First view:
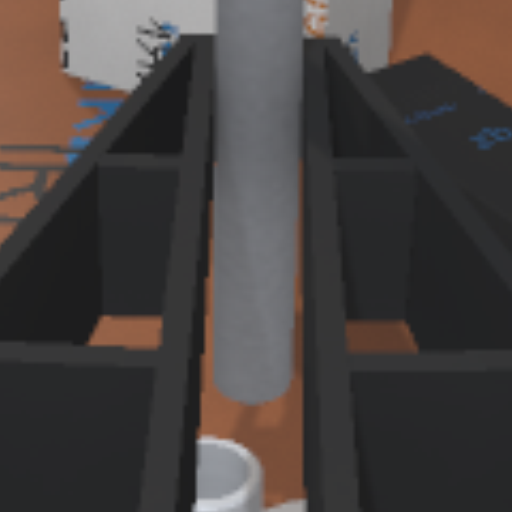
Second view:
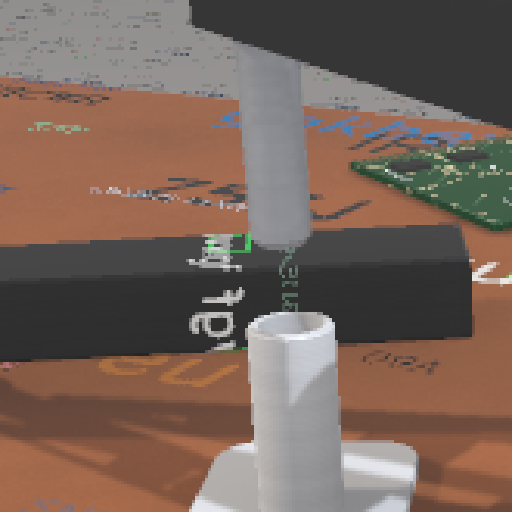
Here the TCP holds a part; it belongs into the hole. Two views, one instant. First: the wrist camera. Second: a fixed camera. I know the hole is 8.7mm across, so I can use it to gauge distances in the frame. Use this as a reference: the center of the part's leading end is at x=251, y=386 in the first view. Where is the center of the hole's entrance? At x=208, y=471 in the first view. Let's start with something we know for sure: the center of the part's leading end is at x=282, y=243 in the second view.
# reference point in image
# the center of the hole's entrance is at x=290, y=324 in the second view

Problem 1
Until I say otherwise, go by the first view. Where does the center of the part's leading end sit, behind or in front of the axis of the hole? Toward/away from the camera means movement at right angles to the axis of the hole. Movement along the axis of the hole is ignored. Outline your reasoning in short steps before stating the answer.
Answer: The first view: tip at x=251, y=386, hole at x=208, y=471
The second view: tip at x=282, y=243, hole at x=290, y=324
Let g be the gap along the axis, d the offset away from the first view's camera, and s the offset to the right in the first view
s ≈ 4.4 mm
In the first view it looks 9.0 mm out along the axis: 0.72 g + 0.7 d - 0.01 s = 9.0
In the second view it looks -0.4 mm across the axis (right is positive): -0.83 d + 0.56 s = -0.4
Solving: g = 9.2 mm, d = 3.5 mm
So: behind

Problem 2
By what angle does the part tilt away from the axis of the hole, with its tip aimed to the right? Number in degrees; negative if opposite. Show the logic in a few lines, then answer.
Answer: Tip at x=251, y=386
30 mm back along its center line: x=257, y=143
If it were straight, that would be at x=256, y=146
The difference has a component of 0.6 px to the right
At about 10.62 px/mm, that's 0.6 / 10.62 = 0.1 mm
Its tail end leans asin(0.1 / 30) = 0° that way
So: 0

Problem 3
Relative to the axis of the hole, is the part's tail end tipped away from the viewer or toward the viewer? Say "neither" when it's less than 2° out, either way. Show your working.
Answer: If it were straight, the part would be seen about 49° from end-on
It's seen about 50° from end-on
Its tail end leans 50 - 49 = 1° away from the viewer, so its tip points toward the viewer
So: neither
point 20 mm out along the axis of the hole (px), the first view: x=208, y=327
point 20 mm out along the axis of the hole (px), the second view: x=281, y=172
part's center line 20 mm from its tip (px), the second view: x=269, y=90
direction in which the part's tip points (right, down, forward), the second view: [0.04, 0.93, 0.37]
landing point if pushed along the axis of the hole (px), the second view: x=286, y=311
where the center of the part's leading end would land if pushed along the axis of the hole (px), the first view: x=250, y=449
